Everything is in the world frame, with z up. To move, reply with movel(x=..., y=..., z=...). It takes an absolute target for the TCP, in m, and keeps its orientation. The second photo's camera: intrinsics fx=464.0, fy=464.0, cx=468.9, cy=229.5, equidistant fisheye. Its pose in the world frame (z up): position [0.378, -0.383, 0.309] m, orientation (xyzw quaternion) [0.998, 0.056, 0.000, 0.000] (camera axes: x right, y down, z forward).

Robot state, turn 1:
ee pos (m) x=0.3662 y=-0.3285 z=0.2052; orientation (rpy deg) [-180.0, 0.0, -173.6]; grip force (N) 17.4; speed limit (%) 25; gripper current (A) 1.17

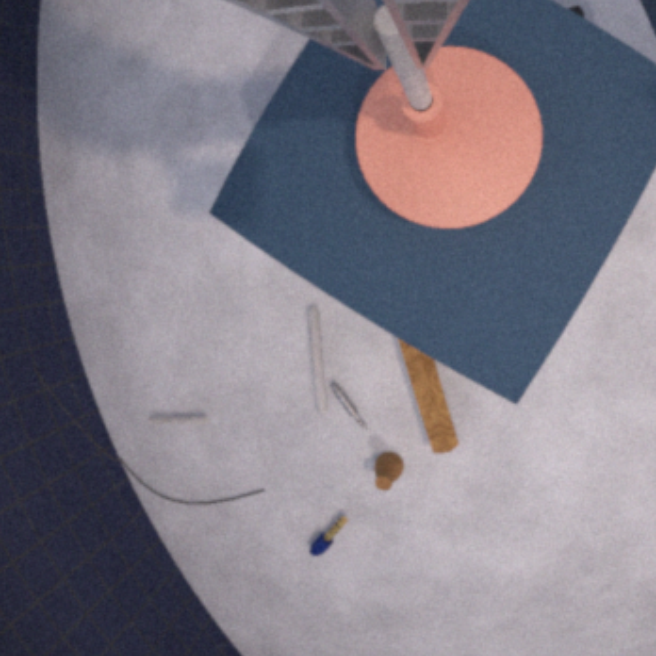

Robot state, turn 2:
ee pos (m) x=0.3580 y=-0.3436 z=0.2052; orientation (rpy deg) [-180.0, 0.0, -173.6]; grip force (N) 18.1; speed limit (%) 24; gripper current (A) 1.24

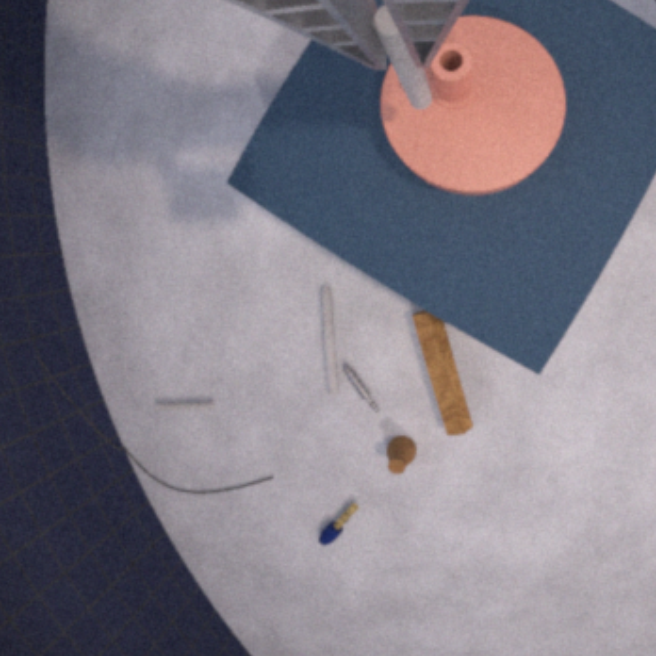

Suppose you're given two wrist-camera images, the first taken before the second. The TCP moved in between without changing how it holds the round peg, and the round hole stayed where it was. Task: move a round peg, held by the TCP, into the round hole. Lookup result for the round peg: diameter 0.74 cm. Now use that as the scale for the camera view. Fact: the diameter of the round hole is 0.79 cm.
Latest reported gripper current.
1.24 A
